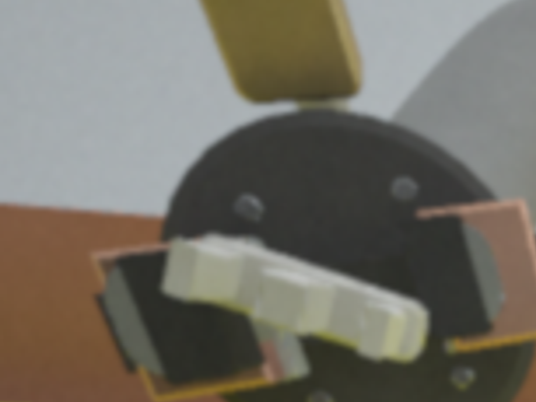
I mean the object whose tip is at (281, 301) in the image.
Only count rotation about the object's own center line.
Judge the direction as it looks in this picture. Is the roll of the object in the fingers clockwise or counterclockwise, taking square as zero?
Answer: Clockwise
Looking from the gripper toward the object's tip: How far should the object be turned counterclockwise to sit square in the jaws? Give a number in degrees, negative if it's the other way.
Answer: -29
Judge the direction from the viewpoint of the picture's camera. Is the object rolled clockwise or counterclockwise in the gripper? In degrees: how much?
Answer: 29° clockwise
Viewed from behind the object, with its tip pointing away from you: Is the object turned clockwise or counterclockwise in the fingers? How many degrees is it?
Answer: 29° counterclockwise
